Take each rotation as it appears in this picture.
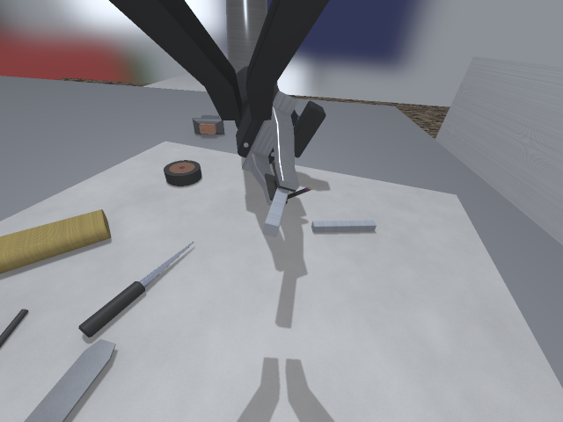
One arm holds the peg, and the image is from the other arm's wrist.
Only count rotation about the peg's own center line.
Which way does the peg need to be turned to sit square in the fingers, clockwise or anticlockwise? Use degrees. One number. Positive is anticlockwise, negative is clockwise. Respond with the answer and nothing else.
-18
